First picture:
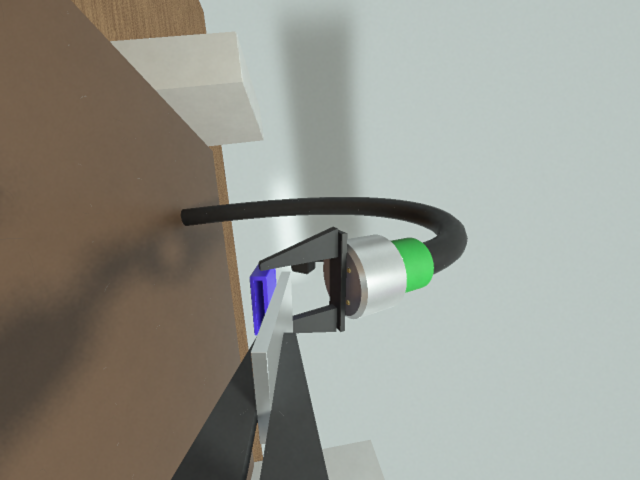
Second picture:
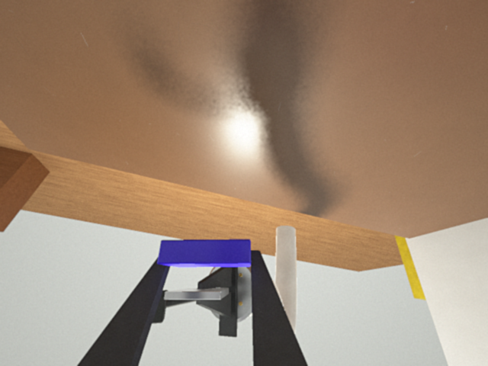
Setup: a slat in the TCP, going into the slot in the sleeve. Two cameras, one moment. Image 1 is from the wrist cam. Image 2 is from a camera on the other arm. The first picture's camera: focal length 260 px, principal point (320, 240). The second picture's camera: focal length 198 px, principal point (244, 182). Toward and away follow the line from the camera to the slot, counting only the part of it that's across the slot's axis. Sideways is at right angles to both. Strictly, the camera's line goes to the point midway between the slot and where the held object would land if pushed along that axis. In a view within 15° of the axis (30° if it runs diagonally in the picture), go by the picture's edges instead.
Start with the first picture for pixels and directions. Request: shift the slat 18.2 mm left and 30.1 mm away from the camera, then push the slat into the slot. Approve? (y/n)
Yes. It's already straight, so go ahead.
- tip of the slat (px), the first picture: (287, 302)
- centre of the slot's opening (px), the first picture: (260, 307)
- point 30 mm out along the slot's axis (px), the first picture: (250, 329)
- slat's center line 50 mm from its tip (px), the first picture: (274, 354)
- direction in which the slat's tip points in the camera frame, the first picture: [0.01, -0.29, 0.96]
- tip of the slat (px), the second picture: (192, 295)
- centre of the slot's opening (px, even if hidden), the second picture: (214, 257)
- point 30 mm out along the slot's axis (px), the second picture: (219, 260)
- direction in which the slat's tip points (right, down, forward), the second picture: [-0.02, -0.44, -0.90]
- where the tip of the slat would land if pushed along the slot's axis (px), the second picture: (181, 298)
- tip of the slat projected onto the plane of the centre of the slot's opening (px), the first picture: (292, 283)
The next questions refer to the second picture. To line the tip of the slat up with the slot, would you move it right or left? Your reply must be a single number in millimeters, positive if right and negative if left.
+21.5
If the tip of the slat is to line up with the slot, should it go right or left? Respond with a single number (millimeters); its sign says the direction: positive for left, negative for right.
-21.5
